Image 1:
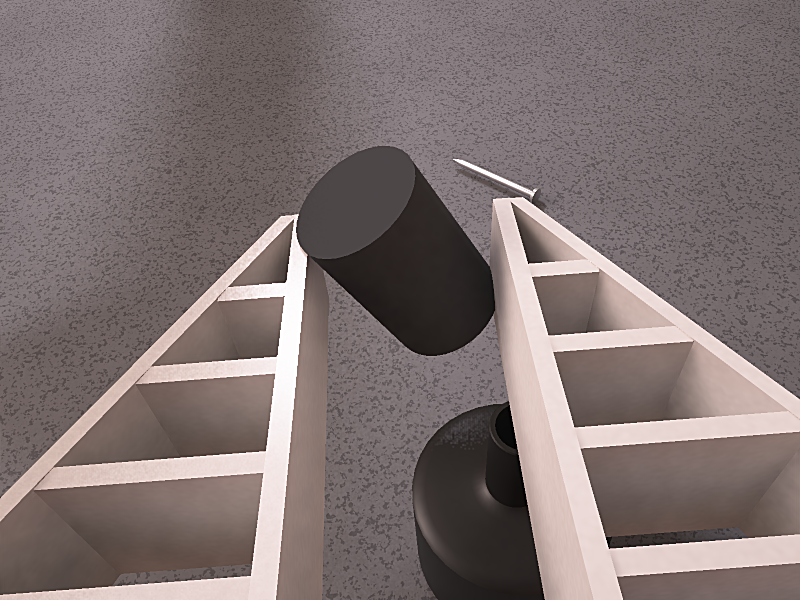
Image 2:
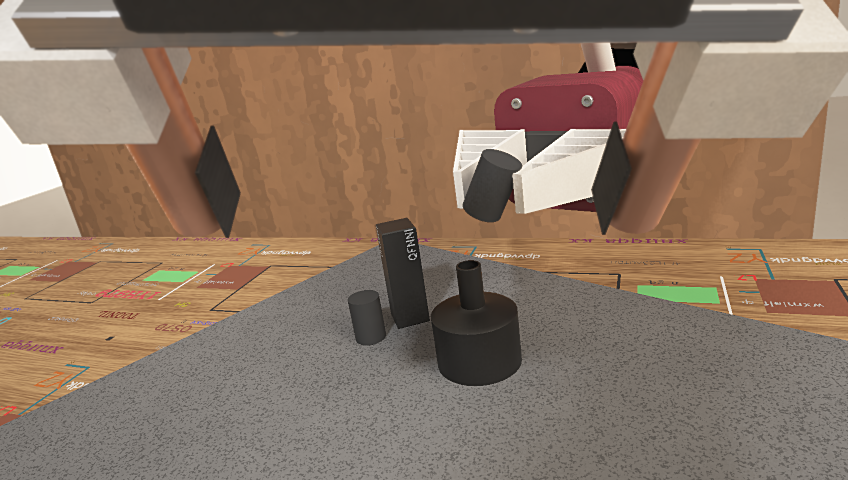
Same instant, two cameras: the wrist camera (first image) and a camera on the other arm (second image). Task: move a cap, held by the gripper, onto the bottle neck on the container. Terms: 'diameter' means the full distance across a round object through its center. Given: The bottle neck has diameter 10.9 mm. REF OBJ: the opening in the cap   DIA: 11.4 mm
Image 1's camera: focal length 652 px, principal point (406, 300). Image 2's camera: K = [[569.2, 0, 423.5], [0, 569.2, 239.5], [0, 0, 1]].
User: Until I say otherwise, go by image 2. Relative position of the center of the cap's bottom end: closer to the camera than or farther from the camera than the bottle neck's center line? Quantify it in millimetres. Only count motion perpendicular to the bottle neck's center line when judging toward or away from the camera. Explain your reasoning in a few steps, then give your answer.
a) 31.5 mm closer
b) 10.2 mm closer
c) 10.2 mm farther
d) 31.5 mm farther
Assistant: Image 2: lower end at (481, 211), bottle neck at (468, 265)
Image 1: lower end at (445, 305), bottle neck at (522, 426)
Let g be the gap along the axis, d the offset away from image 2's camera, and s the offset to the right in image 2
s ≈ 7.9 mm
In image 2 it looks 20.6 mm out along the axis: 0.91 g + 0.4 d - 0.01 s = 20.6
In image 1 it looks 14.6 mm out along the axis: 0.52 g - 0.55 d - 0.65 s = 14.6
Solving: g = 27.2 mm, d = -10.2 mm
Answer: b
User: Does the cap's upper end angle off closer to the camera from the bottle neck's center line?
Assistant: Yes
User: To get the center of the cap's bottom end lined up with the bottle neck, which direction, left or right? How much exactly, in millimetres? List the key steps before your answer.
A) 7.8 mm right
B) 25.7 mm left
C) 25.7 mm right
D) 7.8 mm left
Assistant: Lower end at (481, 211), bottle neck at (468, 265)
Gap along the axis ≈ 27.0 mm
Pushed straight on, it lands at (487, 272)
Its miss has a component of 18.6 px right
Scale that way ≈ 2.37 px/mm
Offset = 18.6 / 2.37 = 7.8 mm
Answer: D
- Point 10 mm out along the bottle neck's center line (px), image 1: (527, 392)
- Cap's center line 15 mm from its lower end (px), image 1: (391, 243)
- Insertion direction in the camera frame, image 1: [0.05, 0.67, 0.74]
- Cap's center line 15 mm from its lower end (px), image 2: (494, 178)
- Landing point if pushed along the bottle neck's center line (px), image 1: (447, 410)
